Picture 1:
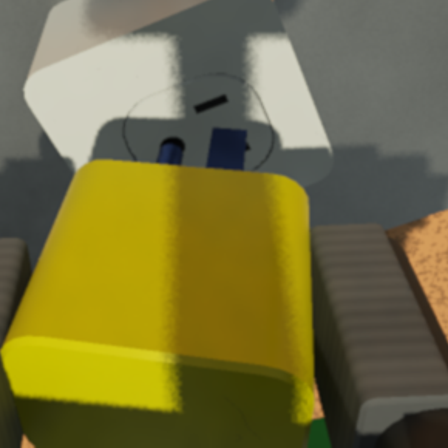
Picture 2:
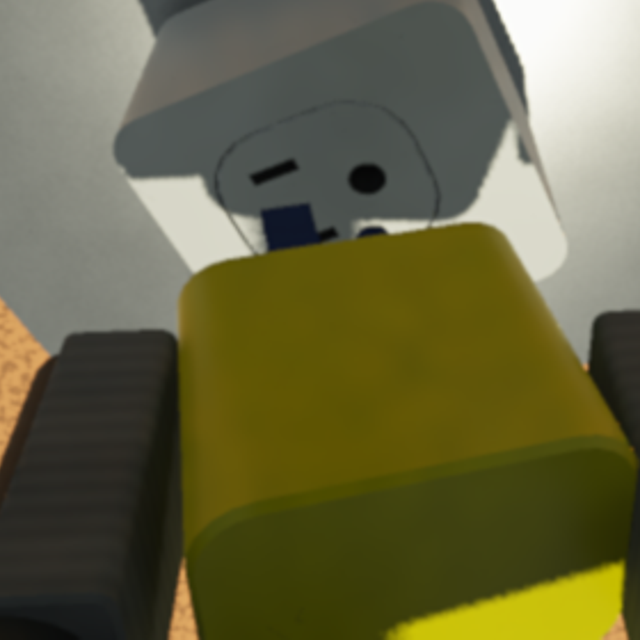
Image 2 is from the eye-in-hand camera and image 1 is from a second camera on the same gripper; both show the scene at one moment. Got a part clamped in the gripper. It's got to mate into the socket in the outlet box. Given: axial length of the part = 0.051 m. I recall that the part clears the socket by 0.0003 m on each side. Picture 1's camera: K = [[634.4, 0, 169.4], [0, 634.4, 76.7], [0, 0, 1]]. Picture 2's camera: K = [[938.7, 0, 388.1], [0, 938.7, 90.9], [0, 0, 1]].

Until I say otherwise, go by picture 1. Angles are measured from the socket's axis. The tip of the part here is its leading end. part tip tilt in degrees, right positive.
11
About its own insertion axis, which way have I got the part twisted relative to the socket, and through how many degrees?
Clockwise, through 22 degrees.
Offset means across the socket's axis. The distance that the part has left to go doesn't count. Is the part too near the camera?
Yes
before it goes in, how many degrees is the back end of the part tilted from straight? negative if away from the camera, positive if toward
-3°
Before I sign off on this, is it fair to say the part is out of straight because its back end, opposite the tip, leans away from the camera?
Yes
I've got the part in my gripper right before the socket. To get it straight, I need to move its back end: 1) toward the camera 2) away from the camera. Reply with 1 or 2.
1
